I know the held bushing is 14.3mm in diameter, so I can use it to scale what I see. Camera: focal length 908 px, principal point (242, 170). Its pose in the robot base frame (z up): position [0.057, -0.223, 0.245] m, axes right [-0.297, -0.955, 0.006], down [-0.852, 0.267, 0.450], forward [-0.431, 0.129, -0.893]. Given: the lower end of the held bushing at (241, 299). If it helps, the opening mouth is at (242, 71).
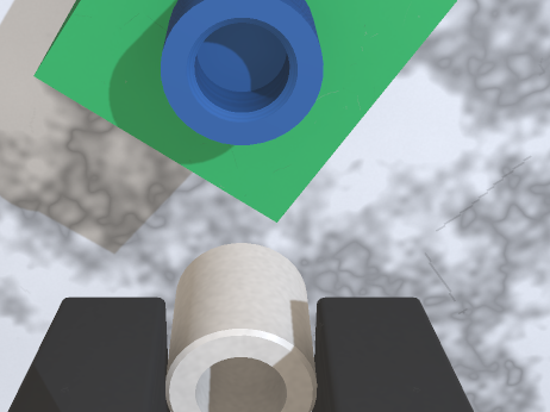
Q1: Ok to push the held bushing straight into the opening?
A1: Yes. It's lined up and straight, so push it straight in.
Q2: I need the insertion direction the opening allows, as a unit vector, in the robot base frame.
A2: [0.00, 0.00, -1.00]
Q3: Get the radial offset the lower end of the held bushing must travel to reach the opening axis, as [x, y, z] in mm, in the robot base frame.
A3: [-0.1, -0.4, 0.0]
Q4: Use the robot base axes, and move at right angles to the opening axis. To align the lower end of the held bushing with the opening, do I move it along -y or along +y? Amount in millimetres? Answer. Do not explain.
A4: 0.4 mm -y
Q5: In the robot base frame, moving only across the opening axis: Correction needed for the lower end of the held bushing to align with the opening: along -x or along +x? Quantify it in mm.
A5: 0.1 mm -x
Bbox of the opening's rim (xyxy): [194, 25, 290, 115]
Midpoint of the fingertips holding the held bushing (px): (241, 369)
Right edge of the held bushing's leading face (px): (306, 299)
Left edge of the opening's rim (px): (194, 72)
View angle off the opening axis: 21°
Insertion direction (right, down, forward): [-0.01, -0.45, 0.89]
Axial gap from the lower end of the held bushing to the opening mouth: 70.6 mm
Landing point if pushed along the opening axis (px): (239, 71)
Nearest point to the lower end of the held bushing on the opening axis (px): (245, 299)
